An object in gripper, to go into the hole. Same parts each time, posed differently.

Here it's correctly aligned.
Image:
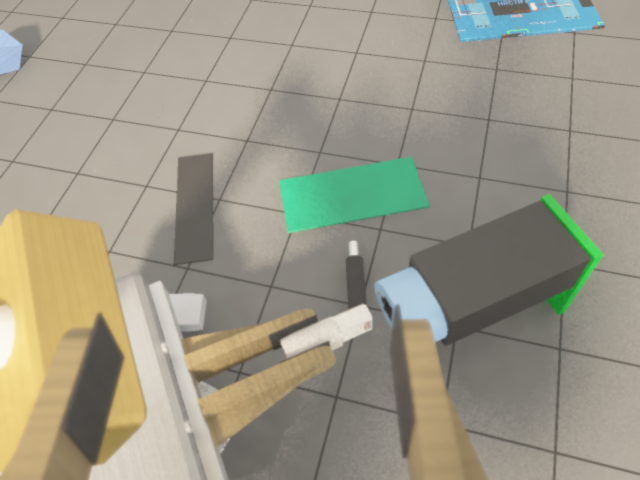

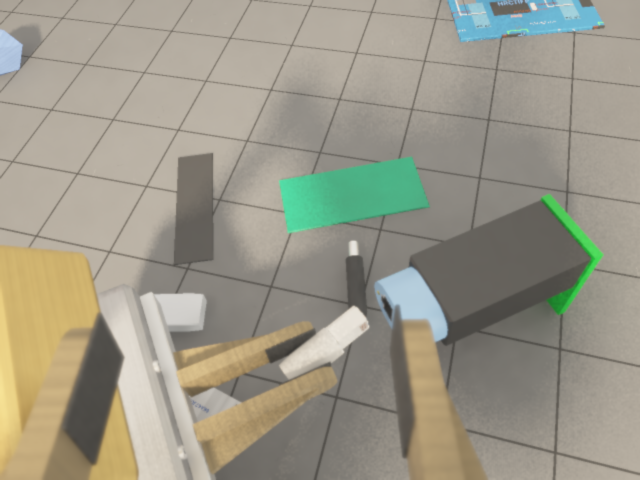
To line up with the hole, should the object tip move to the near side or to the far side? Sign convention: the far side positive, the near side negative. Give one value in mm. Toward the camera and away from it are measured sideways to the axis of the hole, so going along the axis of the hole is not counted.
9.0
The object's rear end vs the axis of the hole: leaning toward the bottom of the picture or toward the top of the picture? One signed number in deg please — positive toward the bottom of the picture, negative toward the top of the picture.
14
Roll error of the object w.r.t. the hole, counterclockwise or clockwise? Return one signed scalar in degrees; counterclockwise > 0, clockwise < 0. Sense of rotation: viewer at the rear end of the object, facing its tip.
-3
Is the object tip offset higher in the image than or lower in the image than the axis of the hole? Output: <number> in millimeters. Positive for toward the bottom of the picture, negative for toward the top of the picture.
-0.9
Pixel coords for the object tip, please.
(363, 317)
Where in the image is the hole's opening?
(387, 308)
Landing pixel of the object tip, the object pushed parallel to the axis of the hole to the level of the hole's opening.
(391, 304)
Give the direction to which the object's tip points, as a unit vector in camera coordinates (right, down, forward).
[0.79, -0.60, 0.14]

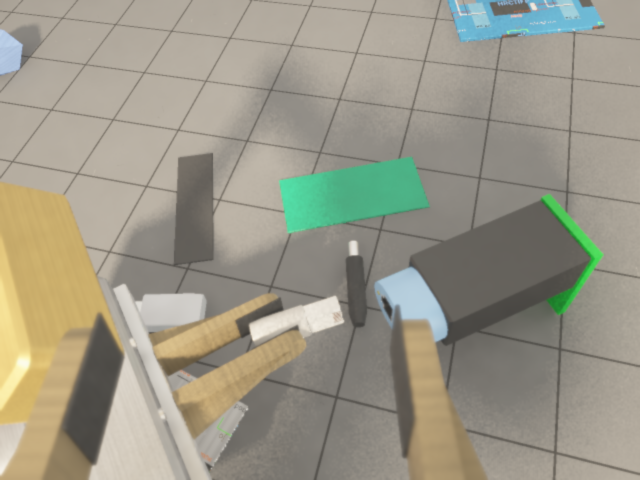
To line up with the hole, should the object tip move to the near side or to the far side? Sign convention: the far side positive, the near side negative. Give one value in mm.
-3.0
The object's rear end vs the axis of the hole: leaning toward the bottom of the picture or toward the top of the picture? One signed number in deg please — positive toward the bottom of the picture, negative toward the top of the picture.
-5
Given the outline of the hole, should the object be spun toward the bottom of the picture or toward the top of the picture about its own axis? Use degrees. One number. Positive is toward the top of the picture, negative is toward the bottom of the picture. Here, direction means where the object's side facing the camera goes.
-9
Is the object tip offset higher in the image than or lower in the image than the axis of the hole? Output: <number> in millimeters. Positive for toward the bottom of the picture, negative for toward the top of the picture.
-8.0
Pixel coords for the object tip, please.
(339, 309)
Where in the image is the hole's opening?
(387, 308)
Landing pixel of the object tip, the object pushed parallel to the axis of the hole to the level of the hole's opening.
(378, 292)
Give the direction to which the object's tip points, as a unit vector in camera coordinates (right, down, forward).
[0.95, -0.30, 0.05]

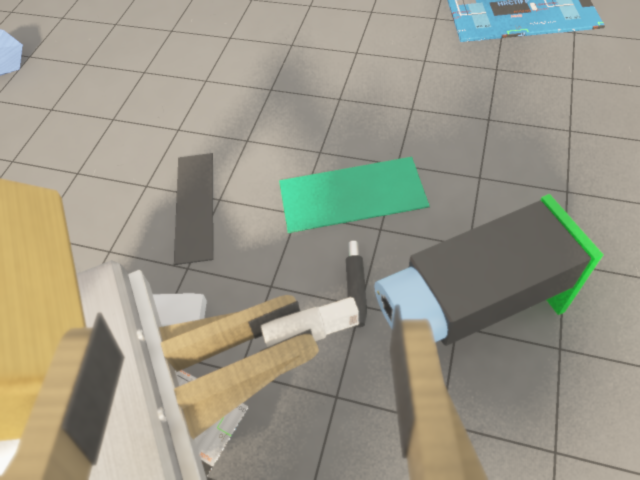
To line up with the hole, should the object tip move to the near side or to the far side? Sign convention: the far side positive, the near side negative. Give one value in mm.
8.7
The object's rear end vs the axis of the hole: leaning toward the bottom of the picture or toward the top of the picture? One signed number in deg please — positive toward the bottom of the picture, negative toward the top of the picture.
-6
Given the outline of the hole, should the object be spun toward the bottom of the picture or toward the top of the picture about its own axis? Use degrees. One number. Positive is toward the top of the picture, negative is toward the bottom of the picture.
0
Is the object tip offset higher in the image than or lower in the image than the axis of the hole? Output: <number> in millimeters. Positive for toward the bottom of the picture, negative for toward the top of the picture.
-4.4
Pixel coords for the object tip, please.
(356, 311)
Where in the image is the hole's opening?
(387, 308)
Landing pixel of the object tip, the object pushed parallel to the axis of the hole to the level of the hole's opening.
(388, 297)
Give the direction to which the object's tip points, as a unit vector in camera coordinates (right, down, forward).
[0.95, -0.28, 0.11]

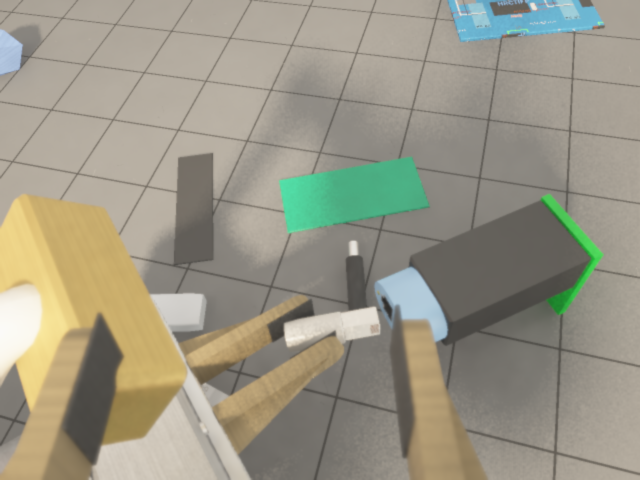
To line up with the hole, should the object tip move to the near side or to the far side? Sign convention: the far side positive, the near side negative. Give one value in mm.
5.2
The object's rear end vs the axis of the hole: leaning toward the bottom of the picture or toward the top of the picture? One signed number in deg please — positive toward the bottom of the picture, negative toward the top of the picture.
-13
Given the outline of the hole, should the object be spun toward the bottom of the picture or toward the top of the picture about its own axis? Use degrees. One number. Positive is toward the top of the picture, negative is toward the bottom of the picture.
-3
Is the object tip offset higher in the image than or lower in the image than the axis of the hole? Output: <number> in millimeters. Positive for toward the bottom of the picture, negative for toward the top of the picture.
3.1
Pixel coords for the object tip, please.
(378, 320)
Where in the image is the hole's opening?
(387, 308)
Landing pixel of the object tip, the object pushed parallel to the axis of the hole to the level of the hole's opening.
(393, 314)
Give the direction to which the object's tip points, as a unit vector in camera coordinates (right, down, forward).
[0.98, -0.19, -0.03]
